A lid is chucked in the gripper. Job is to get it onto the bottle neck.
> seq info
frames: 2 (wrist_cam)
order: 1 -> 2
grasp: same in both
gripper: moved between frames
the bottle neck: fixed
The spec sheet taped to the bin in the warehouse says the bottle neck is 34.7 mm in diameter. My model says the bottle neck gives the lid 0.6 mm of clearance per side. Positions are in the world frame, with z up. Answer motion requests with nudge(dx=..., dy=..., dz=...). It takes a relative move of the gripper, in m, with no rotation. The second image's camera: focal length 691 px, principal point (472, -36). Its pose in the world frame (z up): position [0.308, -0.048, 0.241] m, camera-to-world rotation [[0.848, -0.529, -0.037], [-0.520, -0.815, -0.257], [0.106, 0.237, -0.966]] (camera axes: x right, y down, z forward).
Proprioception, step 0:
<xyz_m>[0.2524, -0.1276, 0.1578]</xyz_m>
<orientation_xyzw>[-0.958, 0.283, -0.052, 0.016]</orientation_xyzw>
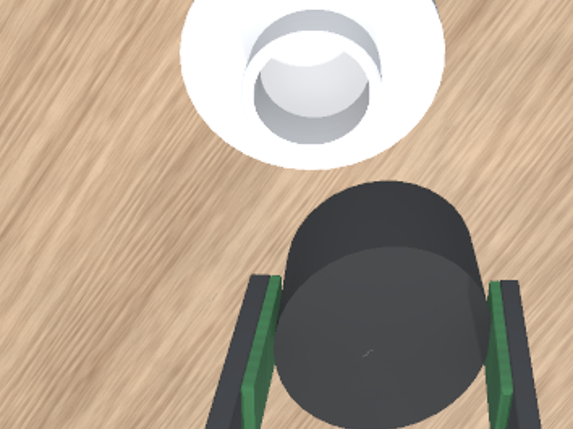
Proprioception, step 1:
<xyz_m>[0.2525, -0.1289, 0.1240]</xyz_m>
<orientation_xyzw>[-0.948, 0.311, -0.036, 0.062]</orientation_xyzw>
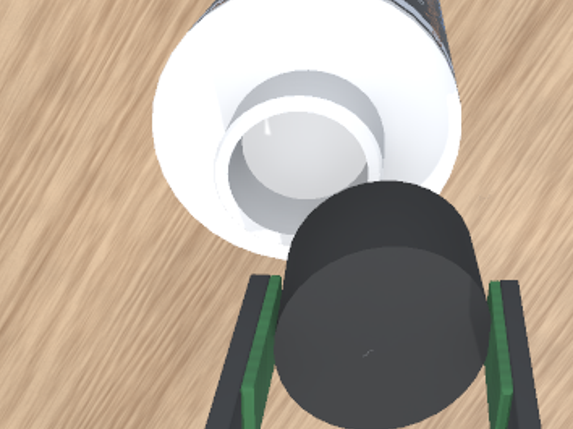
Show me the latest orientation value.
[-0.948, 0.311, -0.036, 0.062]

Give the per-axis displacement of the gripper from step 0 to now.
[0.0001, -0.0013, -0.0338]

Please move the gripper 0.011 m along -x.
nudge(dx=-0.0110, dy=0.0000, dz=0.0000)

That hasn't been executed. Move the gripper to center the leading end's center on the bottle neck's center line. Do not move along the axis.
nudge(dx=-0.0027, dy=0.0269, dz=0.0000)
